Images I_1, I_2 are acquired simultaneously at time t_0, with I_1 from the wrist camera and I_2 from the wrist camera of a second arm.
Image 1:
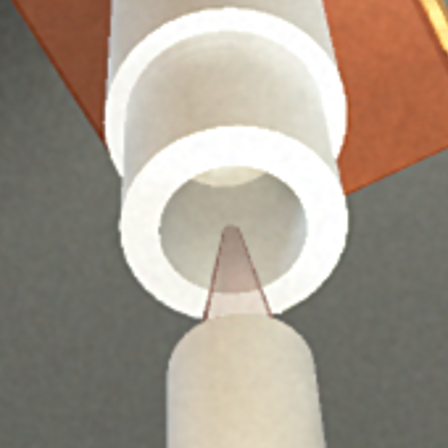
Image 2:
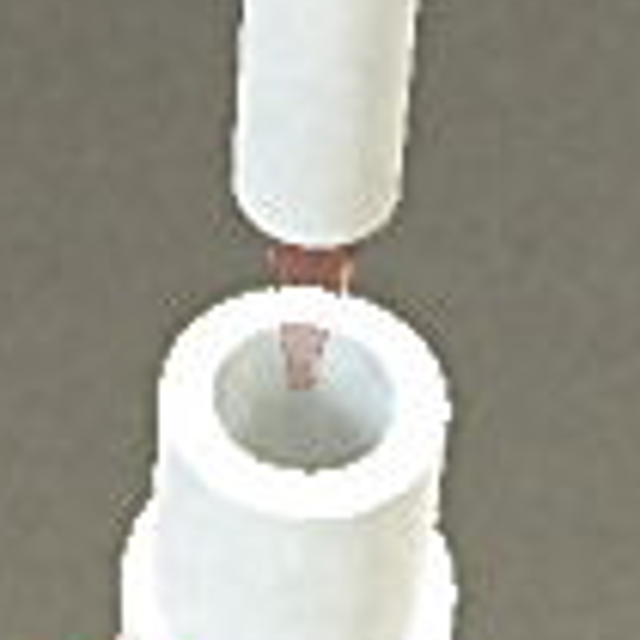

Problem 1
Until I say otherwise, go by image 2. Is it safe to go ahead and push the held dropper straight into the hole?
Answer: Yes. It's lined up and straight, so push it straight in.
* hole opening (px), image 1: (233,230)
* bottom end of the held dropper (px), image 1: (231,232)
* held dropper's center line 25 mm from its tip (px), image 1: (242,402)
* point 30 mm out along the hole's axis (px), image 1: (250,439)
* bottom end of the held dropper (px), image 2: (300,383)
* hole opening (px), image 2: (304,397)
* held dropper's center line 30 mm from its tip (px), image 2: (322,96)
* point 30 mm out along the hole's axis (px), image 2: (329,111)
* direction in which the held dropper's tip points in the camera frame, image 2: [-0.01, 0.78, 0.63]
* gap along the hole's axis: 1.0 mm
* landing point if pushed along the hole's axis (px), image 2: (300,392)
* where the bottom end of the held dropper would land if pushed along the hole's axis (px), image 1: (231,226)
